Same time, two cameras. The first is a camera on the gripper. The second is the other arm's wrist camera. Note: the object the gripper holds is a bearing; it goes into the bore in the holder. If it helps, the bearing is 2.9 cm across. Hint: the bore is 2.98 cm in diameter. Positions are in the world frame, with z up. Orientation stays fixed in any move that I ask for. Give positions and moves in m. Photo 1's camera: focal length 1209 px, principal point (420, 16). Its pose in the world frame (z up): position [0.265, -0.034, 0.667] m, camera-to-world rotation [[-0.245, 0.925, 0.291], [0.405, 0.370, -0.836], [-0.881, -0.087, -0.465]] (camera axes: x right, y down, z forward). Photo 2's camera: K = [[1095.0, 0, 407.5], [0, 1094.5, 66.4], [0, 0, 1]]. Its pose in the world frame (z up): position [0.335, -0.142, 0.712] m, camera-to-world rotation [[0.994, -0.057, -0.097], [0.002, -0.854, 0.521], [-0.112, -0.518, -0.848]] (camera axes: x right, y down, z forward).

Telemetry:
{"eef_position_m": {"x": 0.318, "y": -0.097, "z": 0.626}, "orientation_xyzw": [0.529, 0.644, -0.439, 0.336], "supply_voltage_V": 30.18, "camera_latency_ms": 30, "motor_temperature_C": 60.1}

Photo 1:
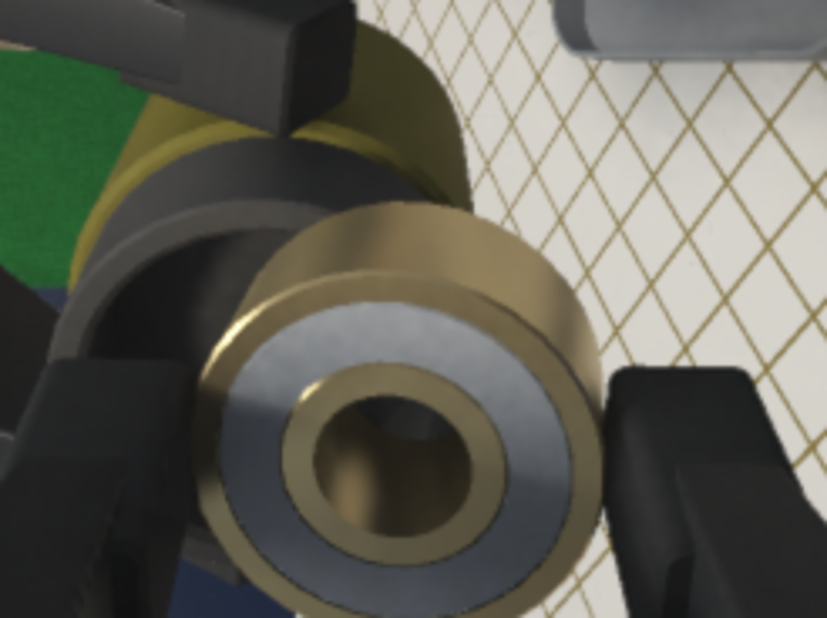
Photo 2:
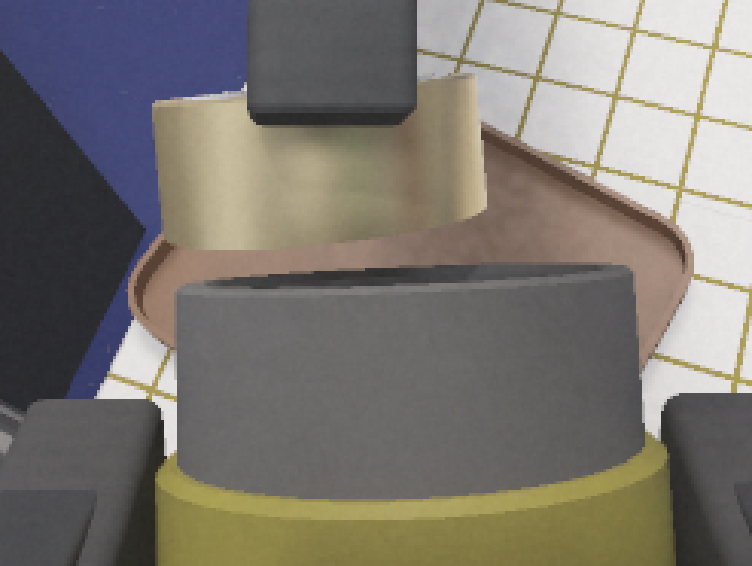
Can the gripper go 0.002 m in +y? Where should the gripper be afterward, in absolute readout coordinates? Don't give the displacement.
{"x": 0.318, "y": -0.095, "z": 0.626}
